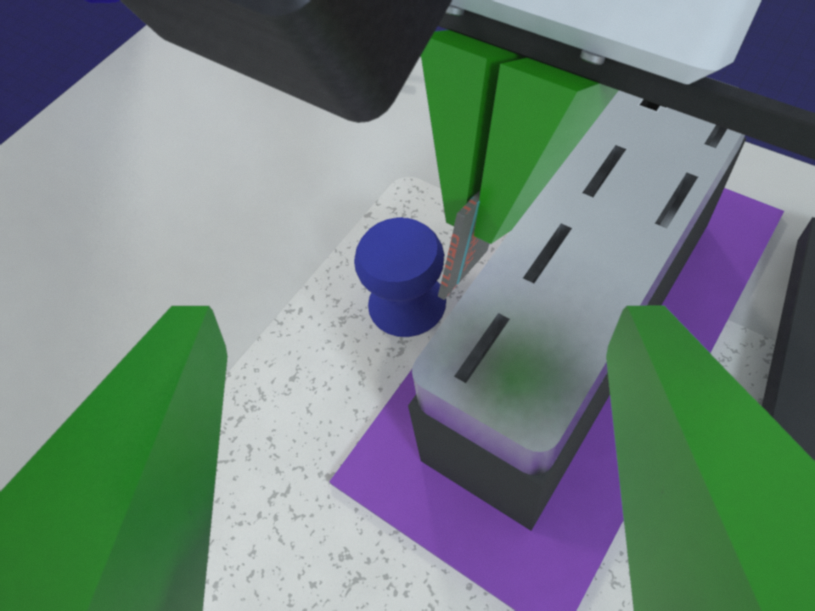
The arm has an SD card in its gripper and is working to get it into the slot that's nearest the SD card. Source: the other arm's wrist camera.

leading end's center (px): (463, 273)
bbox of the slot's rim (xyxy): [453, 312, 510, 383]
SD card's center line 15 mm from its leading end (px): (473, 236)
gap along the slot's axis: 26 mm
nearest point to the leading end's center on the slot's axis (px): (482, 303)
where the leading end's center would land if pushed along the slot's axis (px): (465, 318)
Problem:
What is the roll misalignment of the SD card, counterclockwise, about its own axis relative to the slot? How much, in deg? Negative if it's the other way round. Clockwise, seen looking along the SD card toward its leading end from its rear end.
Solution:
0
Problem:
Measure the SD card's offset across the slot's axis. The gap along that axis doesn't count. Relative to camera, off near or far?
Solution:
Far
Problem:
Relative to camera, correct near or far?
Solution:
Near
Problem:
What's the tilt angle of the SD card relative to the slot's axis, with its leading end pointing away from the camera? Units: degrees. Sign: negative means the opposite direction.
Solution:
-7
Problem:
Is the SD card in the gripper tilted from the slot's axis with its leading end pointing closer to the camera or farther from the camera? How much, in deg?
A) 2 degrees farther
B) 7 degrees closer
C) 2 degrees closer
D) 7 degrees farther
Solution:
B
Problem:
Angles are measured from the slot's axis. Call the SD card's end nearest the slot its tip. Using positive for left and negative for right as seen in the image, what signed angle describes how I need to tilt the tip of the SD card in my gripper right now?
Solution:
-11°
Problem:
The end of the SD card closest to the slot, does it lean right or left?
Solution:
It leans left.
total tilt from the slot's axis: 14 degrees
